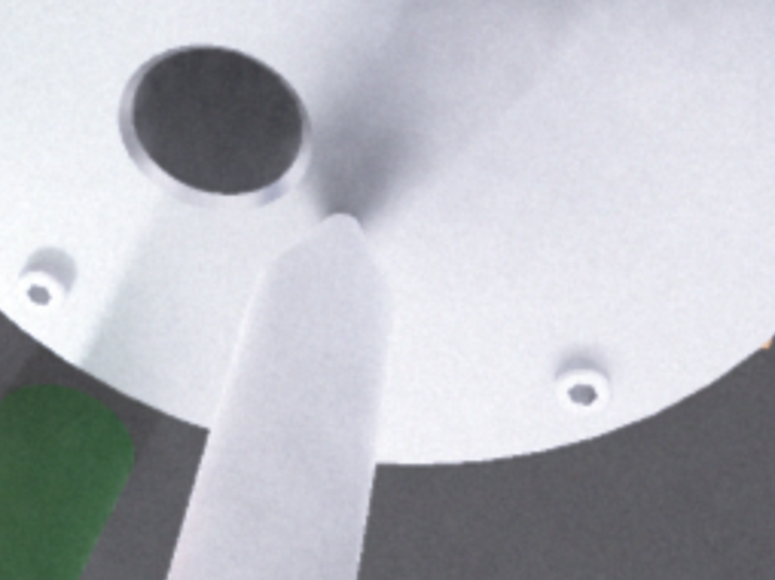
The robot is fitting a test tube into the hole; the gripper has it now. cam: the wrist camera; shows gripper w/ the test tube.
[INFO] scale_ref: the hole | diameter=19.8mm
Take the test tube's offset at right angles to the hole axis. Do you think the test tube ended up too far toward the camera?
No
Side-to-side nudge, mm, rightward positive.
-17.0 mm
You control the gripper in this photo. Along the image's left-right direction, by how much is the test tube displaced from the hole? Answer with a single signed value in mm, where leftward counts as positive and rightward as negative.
-17.0 mm
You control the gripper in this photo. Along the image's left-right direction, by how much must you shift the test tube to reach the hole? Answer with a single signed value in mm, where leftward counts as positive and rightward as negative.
+17.0 mm
